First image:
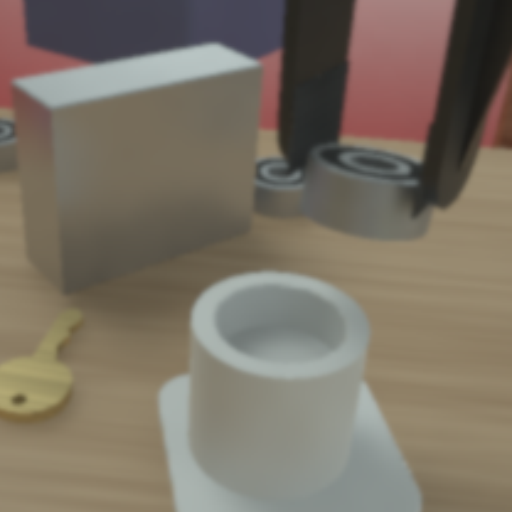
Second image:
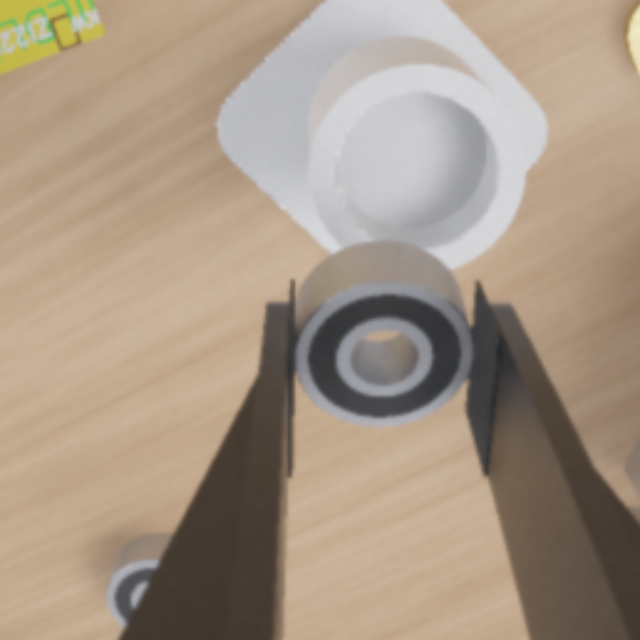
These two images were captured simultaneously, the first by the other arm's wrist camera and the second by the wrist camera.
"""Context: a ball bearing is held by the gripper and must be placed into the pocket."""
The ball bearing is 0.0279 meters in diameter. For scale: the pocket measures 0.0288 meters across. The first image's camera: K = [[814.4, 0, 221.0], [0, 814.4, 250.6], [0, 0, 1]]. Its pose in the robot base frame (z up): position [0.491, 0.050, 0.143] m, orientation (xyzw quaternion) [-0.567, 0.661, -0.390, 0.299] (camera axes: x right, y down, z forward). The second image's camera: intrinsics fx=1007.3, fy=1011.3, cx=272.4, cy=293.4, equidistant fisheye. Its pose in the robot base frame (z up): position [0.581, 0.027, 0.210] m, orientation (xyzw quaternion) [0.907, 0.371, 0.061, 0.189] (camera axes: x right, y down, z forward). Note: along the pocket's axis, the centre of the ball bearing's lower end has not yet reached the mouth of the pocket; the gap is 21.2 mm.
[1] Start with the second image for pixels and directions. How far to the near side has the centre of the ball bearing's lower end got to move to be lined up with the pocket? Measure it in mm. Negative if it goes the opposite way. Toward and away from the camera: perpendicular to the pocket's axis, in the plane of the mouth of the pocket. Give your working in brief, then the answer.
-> The second image: leading end at [379, 314], pocket at [418, 173]
The first image: leading end at [363, 216], pocket at [280, 320]
Let g be the gap along the axis, d the offset away from the second image's camera, and s the offset to the right in the second image
s ≈ -12.5 mm
In the second image it looks 19.1 mm out along the axis: 0.29 g + 0.95 d + 0.11 s = 19.1
In the first image it looks 24.2 mm out along the axis: 0.81 g + 0.57 d + 0.12 s = 24.2
Solving: g = 21.1 mm, d = 15.1 mm
Final answer: 15.1
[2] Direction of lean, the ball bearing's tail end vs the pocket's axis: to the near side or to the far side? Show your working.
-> Leading end at [379, 314]
10 mm back along its center line: [383, 350]
If it were straight, that would be at [383, 340]
The difference has a component of 10.2 px to the far side
At about 5.82 px/mm, that's 10.2 / 5.82 = 1.8 mm
Its tail end leans asin(1.8 / 10) = 10° that way, so its leading end points to the near side
Final answer: far side
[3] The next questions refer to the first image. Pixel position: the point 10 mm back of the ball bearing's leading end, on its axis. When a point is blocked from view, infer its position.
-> [372, 172]
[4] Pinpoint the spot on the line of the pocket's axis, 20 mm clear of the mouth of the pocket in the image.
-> [288, 241]
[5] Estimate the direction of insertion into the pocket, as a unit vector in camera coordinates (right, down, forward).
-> [-0.05, 0.85, 0.52]
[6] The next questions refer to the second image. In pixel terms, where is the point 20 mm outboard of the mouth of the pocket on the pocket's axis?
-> [431, 207]
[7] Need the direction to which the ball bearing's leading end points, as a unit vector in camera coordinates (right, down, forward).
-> [0.01, -0.55, 0.84]
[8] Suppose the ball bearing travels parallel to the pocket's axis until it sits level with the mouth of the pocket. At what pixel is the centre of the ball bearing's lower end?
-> [371, 267]
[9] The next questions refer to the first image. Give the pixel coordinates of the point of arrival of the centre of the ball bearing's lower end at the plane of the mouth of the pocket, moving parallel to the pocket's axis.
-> [350, 297]
